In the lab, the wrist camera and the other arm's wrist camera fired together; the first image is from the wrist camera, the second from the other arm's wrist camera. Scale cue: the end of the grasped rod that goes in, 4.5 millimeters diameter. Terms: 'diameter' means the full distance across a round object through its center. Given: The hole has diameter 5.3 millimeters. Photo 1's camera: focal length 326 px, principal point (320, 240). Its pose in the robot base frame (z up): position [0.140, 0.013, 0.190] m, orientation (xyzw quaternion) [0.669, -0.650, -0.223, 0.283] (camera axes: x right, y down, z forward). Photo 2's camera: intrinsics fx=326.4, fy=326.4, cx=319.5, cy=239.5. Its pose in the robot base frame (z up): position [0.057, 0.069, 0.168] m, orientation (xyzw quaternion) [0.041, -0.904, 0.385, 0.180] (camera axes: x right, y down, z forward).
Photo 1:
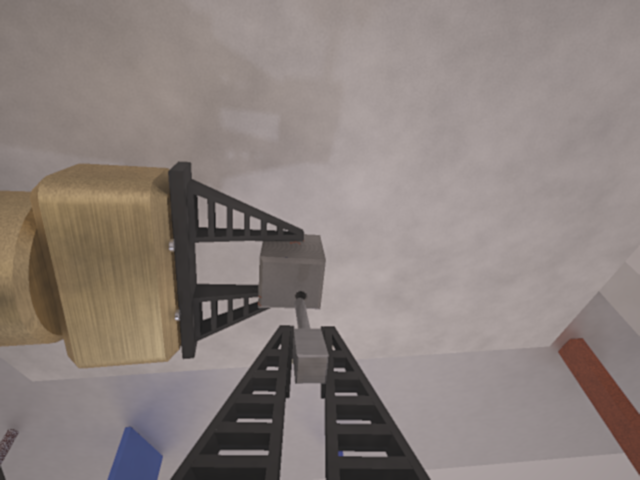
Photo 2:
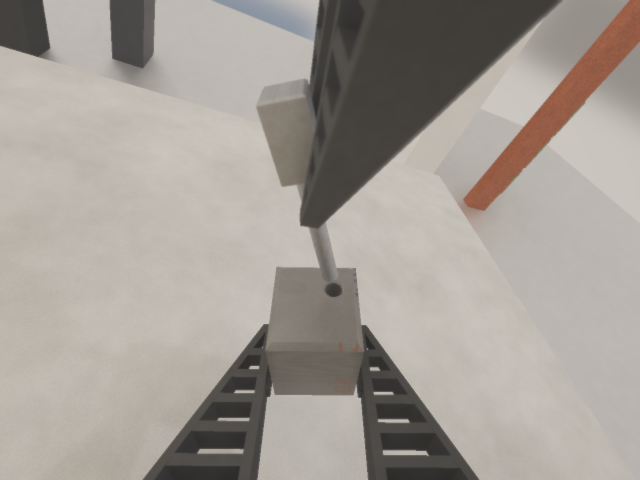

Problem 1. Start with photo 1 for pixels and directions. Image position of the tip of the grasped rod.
(299, 302)
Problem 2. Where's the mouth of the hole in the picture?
(300, 296)
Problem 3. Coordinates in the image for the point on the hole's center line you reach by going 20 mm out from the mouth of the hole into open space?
(302, 323)
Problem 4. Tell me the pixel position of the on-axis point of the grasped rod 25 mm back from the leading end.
(304, 328)
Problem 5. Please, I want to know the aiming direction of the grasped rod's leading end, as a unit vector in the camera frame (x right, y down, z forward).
[-0.13, -0.18, 0.98]
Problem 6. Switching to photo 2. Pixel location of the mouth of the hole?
(333, 288)
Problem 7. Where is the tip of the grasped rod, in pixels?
(330, 276)
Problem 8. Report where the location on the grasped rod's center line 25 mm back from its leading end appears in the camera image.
(312, 207)
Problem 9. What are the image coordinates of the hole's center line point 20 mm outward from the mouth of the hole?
(337, 241)
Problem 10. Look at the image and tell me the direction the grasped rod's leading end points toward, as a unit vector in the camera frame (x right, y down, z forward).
[0.19, 0.72, 0.67]
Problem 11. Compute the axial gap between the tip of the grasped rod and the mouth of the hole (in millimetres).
7.0
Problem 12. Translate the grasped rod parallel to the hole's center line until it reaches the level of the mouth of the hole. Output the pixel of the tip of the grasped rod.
(329, 291)
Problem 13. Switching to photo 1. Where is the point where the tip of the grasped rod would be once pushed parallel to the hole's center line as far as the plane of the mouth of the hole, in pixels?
(299, 294)
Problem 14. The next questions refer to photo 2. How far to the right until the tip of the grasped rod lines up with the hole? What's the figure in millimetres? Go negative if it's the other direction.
1.2
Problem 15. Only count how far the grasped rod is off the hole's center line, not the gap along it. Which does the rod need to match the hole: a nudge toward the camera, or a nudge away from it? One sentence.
It needs a nudge away from the camera.
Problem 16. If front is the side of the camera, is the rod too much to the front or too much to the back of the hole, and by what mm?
Too much to the front, 1.0 mm.
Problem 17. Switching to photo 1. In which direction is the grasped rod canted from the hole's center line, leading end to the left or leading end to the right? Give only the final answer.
Left
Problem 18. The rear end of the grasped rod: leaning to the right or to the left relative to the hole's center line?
Right
